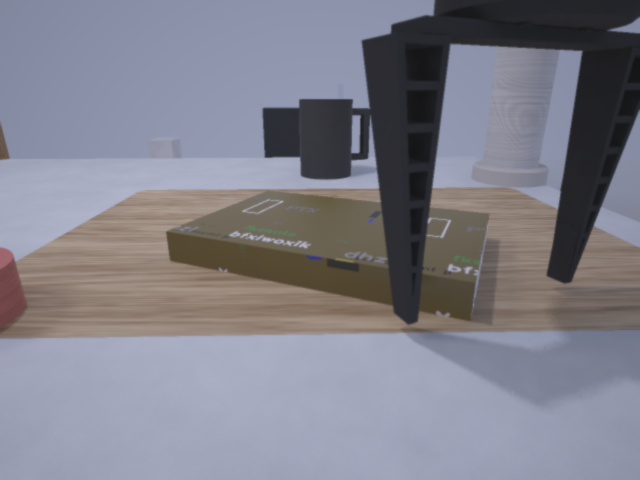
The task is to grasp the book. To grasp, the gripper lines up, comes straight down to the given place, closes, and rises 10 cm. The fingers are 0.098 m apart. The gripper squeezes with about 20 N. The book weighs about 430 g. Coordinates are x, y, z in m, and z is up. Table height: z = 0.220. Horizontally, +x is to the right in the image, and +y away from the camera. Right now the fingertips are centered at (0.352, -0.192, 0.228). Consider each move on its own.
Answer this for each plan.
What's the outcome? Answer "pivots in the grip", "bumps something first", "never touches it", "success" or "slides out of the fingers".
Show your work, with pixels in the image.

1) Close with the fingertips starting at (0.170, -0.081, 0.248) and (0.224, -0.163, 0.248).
Open fingertips: (195, 204) and (250, 241)
Their height above the table: 0.028 m
Way in: clear.
Between the pads: nothing. They close 0.007 m short of it.
Answer: never touches it

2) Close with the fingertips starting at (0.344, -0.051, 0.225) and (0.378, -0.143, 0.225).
Open fingertips: (415, 221) and (500, 264)
Their height above the table: 0.005 m
Way in: clear.
The fingers overlap it by 0.016 m from their tips.
They meet a corner or a slope.
That's too steep for friction to hold.
Answer: slides out of the fingers
